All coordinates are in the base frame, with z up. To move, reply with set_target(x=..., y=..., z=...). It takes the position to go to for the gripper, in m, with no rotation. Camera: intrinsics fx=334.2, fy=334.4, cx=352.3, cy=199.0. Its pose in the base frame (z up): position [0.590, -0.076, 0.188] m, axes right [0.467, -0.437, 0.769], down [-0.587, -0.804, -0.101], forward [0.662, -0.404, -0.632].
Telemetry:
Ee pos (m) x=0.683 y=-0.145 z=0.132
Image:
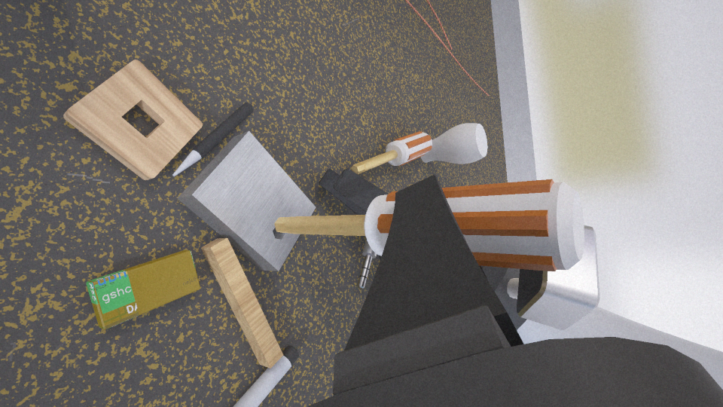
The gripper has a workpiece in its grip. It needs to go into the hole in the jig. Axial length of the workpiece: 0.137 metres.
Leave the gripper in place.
set_target(x=0.683, y=-0.145, z=0.132)
